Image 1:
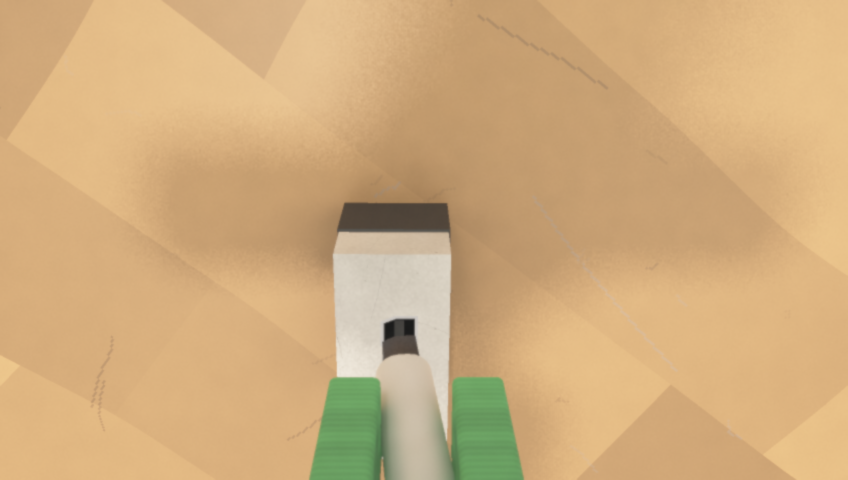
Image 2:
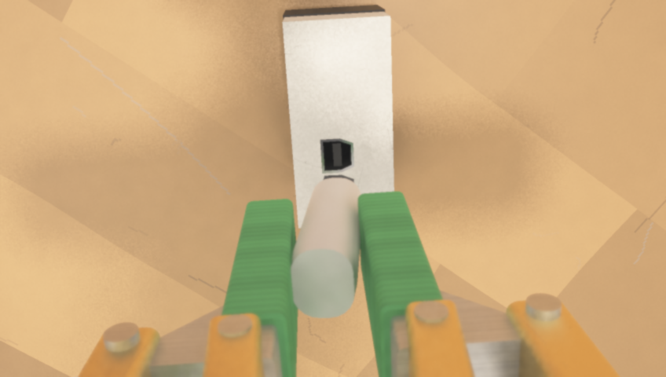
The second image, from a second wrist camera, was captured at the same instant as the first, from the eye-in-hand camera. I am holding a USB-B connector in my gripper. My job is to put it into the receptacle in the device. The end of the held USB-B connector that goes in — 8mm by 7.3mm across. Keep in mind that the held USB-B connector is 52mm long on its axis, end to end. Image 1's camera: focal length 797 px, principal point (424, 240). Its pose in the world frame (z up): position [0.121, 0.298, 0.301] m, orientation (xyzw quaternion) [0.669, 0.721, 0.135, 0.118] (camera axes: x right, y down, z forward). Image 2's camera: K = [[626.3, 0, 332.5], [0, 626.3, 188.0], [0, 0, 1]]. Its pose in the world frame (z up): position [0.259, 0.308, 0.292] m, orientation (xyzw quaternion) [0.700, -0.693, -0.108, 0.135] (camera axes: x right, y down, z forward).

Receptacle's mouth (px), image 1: (399, 334)
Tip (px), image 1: (398, 351)
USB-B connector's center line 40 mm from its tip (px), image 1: (417, 471)
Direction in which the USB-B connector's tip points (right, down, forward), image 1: [-0.11, -0.39, 0.91]
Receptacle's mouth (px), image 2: (337, 155)
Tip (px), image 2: (340, 190)
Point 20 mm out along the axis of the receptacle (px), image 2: (341, 179)
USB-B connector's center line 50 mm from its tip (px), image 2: (323, 277)
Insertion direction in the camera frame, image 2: [-0.04, -0.34, 0.94]
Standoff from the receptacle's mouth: 16.1 mm
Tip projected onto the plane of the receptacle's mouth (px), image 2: (337, 170)
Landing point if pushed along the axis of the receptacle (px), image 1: (400, 318)
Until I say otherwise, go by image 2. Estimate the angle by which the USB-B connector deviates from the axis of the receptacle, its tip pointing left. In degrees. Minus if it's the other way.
-6
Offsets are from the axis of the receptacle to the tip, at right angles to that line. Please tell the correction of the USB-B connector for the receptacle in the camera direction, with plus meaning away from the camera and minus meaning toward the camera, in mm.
-4.0 mm
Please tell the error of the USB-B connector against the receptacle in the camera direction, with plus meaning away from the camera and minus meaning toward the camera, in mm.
+4.0 mm
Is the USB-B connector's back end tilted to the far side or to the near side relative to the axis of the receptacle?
Near side
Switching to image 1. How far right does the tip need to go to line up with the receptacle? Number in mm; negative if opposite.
-0.1
